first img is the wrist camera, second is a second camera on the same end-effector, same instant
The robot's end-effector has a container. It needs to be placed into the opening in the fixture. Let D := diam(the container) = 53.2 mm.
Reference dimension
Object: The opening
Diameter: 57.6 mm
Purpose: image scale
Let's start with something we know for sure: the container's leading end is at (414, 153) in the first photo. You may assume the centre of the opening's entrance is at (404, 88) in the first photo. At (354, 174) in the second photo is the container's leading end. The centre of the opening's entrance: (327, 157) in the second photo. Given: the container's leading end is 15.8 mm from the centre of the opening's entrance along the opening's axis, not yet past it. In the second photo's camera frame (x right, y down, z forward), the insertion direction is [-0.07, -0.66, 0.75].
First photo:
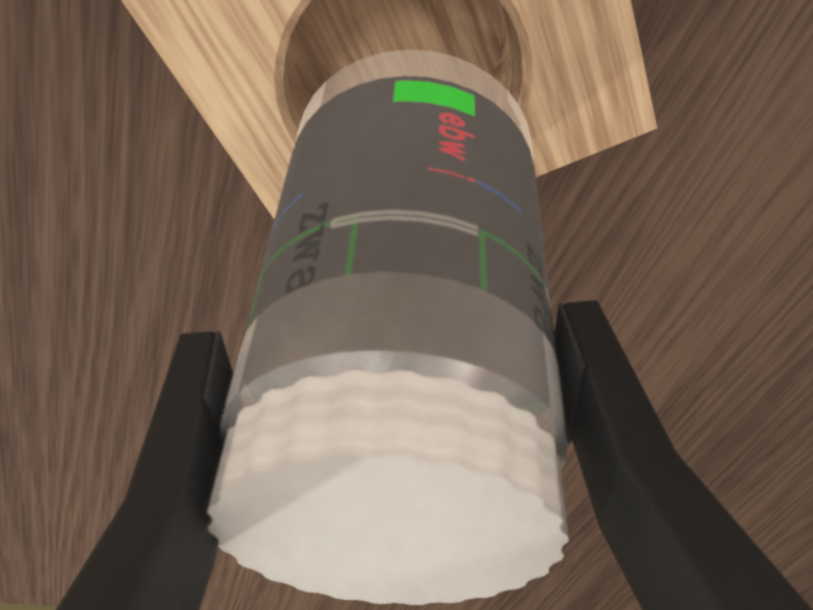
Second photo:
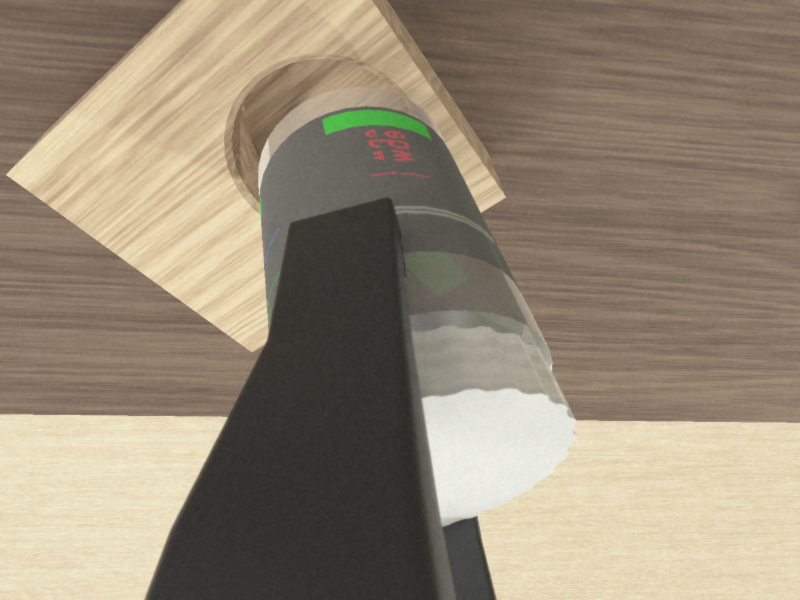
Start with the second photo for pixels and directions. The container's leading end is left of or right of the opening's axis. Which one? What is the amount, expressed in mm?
8 mm right

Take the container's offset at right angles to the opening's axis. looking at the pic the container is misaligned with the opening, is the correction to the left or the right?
to the left

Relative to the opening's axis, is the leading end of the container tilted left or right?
left

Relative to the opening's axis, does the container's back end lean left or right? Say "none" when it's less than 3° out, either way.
right

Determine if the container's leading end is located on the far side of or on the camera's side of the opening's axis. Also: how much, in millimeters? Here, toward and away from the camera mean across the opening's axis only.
3 mm to the camera's side

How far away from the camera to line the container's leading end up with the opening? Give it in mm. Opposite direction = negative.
3

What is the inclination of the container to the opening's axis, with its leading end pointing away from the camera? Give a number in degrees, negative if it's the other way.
-5

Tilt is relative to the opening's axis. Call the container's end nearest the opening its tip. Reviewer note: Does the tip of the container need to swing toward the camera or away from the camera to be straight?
The tip needs to swing 5° away from the camera.
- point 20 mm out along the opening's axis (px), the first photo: (411, 128)
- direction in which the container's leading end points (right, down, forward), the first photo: [0.05, -0.75, 0.66]
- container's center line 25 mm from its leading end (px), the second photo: (369, 229)
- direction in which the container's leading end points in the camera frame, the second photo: [-0.21, -0.72, 0.67]
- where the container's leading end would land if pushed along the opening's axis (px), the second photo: (353, 148)
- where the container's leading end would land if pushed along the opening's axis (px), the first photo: (408, 122)

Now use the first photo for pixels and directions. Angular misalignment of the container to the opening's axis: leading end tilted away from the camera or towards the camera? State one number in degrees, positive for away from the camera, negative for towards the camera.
-6
